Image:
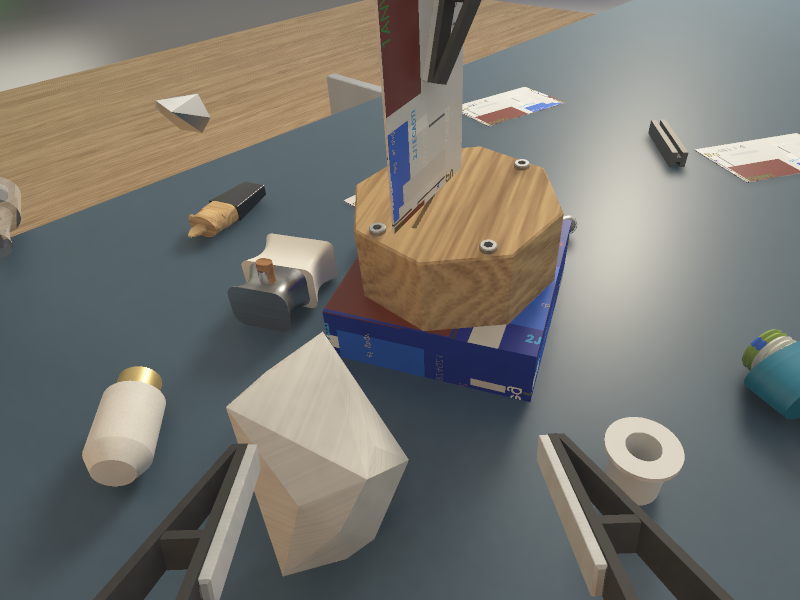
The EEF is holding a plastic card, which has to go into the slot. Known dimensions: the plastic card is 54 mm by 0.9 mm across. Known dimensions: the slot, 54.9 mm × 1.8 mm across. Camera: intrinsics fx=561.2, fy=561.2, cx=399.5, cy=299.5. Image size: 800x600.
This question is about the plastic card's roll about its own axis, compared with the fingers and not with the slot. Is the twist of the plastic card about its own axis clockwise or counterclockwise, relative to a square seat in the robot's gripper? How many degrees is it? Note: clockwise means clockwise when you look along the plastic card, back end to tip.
counterclockwise, 2°
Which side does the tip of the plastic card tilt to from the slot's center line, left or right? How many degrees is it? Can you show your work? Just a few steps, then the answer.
Tip at (429, 198)
50 mm back along its center line: (426, 67)
If it were straight, that would be at (422, 69)
The difference has a component of 3.7 px right
At about 3.03 px/mm, that's 3.7 / 3.03 = 1.2 mm
Its back end leans asin(1.2 / 50) = 1° that way, so its tip points left
Final answer: left, 1°
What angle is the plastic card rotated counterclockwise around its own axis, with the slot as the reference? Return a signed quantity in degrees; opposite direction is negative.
-10
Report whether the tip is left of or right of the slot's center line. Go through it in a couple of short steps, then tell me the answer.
Tip at (429, 198), slot at (434, 190)
Gap along the axis ≈ 10.2 mm
Pushed straight in, it lands at (430, 220)
Its miss has a component of 5.3 px left
Scale that way ≈ 2.4 px/mm
Offset = 5.3 / 2.4 = 2.2 mm
Final answer: left
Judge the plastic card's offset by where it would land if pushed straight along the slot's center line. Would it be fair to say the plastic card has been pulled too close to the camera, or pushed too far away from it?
pulled
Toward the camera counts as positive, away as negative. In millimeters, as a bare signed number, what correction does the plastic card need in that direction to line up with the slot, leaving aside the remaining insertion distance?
-21.5
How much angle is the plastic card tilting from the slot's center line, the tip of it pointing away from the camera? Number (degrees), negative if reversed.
-2
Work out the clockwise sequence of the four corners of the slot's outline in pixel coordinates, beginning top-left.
(450, 159), (454, 160), (415, 226), (411, 226)
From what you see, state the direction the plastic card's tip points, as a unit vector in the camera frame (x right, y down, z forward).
[0.06, 0.75, 0.66]
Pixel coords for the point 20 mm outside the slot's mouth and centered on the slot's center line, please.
(432, 148)
